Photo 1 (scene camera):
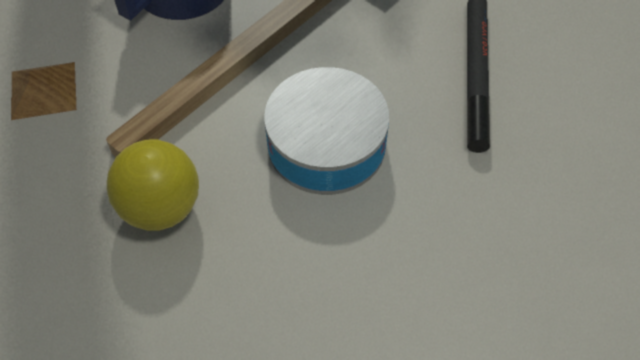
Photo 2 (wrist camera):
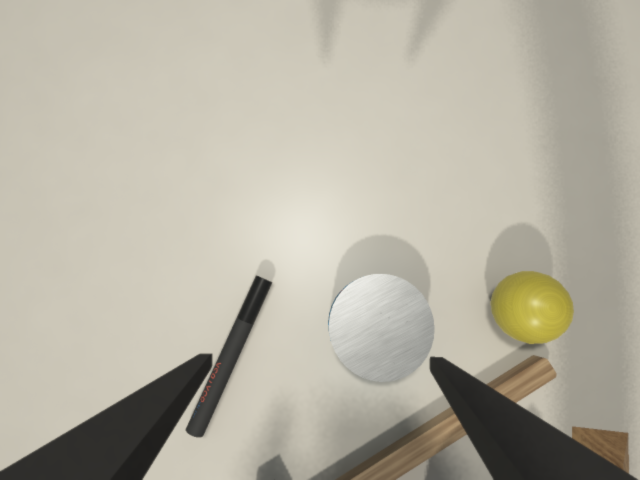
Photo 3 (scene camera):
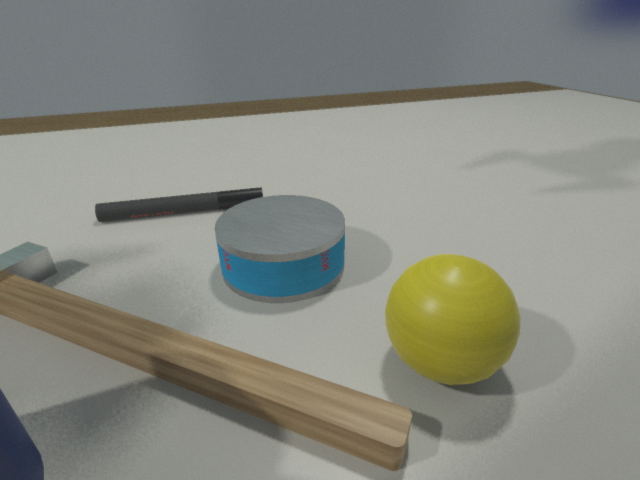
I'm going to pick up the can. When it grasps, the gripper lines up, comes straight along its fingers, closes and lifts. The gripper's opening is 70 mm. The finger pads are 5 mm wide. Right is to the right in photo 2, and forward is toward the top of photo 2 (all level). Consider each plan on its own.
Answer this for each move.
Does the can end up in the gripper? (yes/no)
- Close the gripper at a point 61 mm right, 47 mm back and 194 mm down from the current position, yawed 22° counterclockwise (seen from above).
no
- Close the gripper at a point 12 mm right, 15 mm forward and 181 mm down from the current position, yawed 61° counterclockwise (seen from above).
no
